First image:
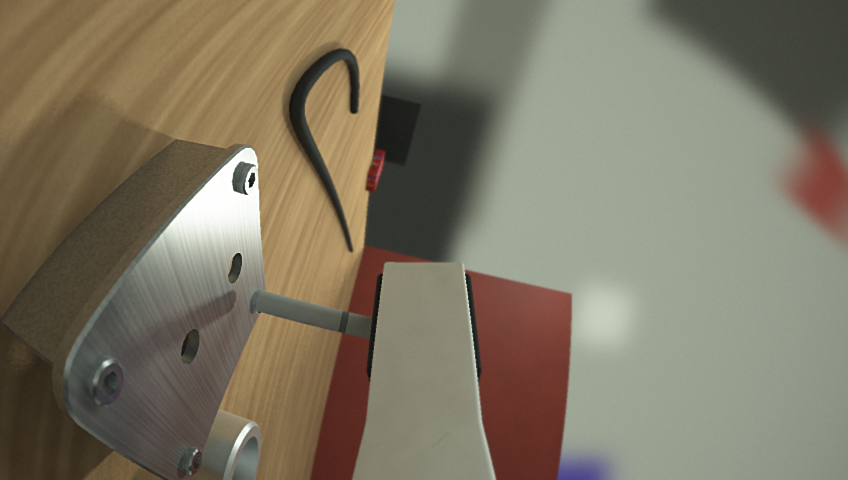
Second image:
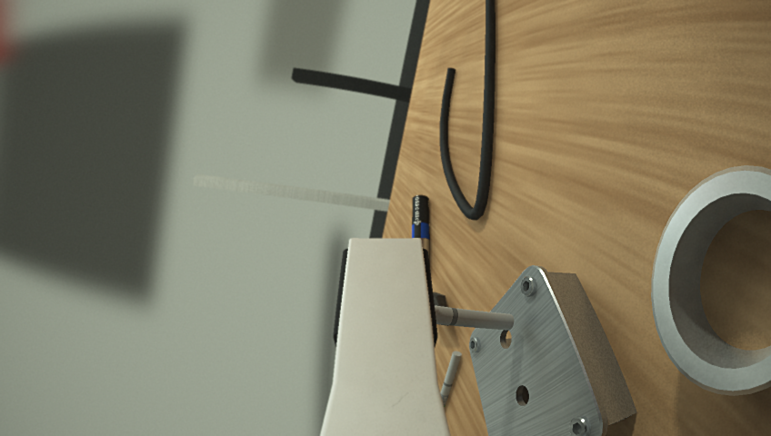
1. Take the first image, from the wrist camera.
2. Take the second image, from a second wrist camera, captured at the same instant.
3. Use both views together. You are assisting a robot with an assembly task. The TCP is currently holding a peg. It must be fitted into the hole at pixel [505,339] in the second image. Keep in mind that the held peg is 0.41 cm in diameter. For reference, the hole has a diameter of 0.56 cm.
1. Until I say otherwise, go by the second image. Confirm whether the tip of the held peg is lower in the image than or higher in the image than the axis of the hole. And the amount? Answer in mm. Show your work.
Leading end at (509, 322), hole at (505, 339)
Gap along the axis ≈ 3.8 mm
Pushed straight in, it lands at (520, 321)
Its miss has a component of 16.6 px toward the top of the picture
Scale that way ≈ 3.73 px/mm
Offset = 16.6 / 3.73 = 4.5 mm
Answer: higher, 4.5 mm

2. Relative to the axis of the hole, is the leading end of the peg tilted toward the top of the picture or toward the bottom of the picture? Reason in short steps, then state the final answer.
Leading end at (509, 322)
10 mm back along its center line: (475, 319)
If it were straight, that would be at (475, 322)
The difference has a component of 3.3 px toward the top of the picture
At about 4.17 px/mm, that's 3.3 / 4.17 = 0.8 mm
Its back end leans asin(0.8 / 10) = 5° that way, so its leading end points toward the bottom of the picture
Answer: down

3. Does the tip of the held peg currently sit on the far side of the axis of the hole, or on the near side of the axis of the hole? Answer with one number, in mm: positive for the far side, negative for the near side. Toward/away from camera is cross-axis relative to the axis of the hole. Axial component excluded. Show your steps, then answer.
The second image: leading end at (509, 322), hole at (505, 339)
The first image: leading end at (259, 300), hole at (235, 268)
Let g be the gap along the axis, d the offset away from the second image's camera, and s the offset downward in the second image
s ≈ -4.5 mm
In the second image it looks -0.9 mm out along the axis: 0.82 g + 0.58 d + 0.02 s = -0.9
In the first image it looks 4.6 mm across the axis (down is positive): -0.93 d + 0.38 s = 4.6
Solving: g = 3.8 mm, d = -6.8 mm
Answer: -6.8
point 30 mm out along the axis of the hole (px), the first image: (402, 312)
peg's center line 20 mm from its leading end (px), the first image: (361, 326)
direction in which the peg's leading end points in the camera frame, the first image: [-0.95, -0.24, -0.18]
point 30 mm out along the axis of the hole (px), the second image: (400, 340)
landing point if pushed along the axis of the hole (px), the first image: (242, 295)
